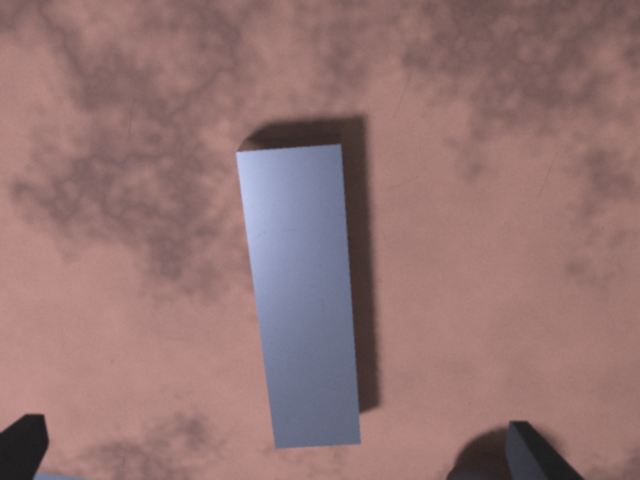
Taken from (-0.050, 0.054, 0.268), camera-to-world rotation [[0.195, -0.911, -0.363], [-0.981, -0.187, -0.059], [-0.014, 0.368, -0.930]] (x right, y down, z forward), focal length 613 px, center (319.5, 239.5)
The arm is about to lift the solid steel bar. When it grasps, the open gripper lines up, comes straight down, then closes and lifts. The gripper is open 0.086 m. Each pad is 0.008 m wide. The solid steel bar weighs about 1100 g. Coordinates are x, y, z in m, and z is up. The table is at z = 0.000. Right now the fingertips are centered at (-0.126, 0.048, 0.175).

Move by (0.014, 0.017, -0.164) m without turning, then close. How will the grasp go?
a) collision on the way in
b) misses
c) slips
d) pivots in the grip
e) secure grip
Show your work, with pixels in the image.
Open fingertips: (172, 144) and (374, 146)
Their height above the table: 0.010 m
Way in: clear.
The fingers overlap it by 0.013 m from their tips.
Width at the pads: 0.043 m
Once gripped, the pads press on it about 5° from head-on.
Weight: about 1100 g
Center of mass: (305, 300), 0.074 m horizontally from the middle of where it's gripped
That's more twist than the pads can resist.
Answer: d

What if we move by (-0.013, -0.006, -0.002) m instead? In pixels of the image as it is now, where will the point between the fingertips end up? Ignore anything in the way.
(294, 479)

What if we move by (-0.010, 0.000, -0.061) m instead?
(287, 319)

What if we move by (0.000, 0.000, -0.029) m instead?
(286, 349)
